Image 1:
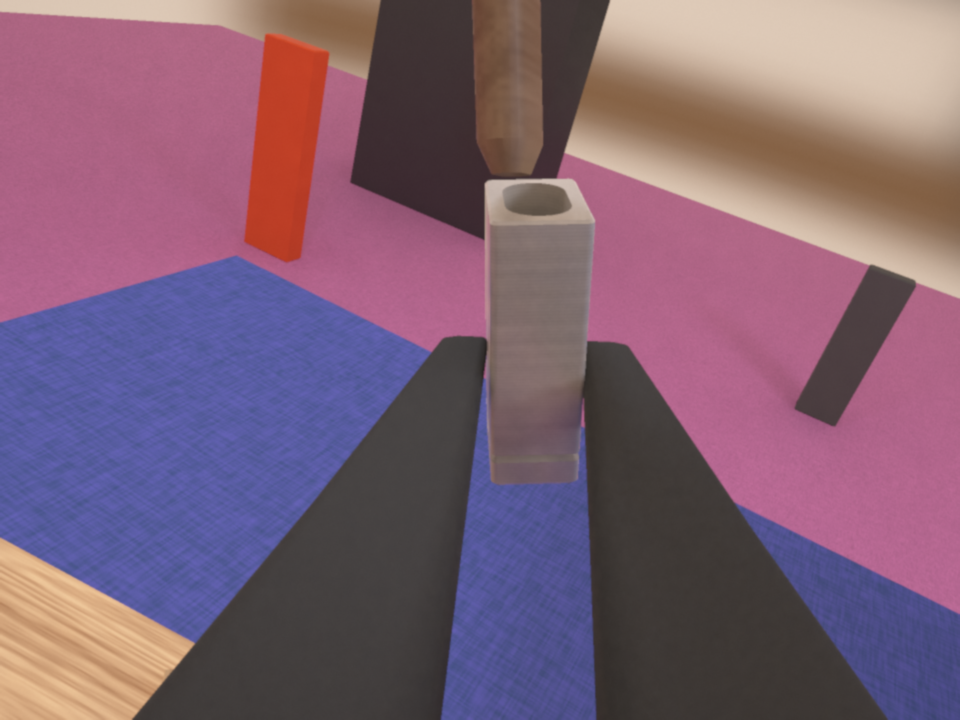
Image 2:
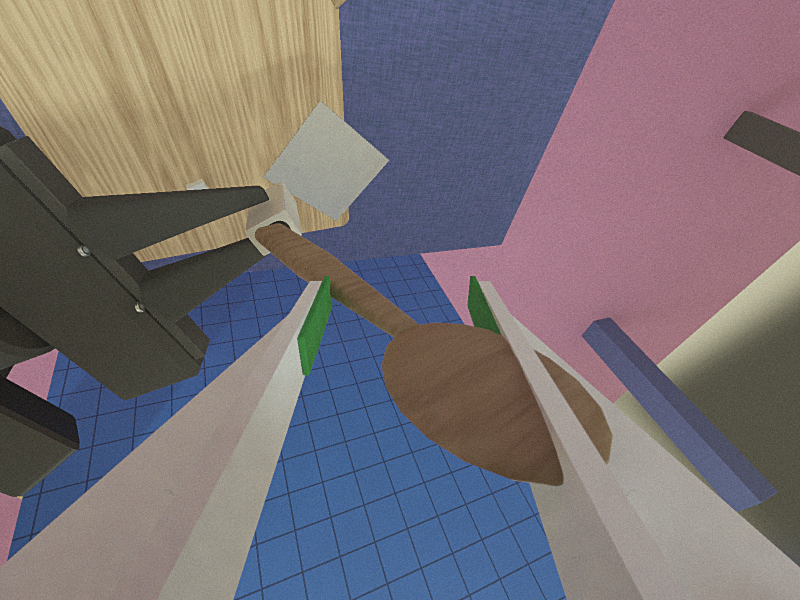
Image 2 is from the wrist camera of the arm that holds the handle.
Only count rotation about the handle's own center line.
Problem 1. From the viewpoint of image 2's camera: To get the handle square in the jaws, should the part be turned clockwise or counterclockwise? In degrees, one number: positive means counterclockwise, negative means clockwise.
-5
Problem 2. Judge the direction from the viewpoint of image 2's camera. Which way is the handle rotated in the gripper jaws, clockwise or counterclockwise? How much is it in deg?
counterclockwise, 5°
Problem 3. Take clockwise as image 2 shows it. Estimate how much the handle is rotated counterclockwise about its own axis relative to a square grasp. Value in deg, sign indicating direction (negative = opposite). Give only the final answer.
5
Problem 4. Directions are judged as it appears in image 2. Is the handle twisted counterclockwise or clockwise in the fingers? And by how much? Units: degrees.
counterclockwise, 5°
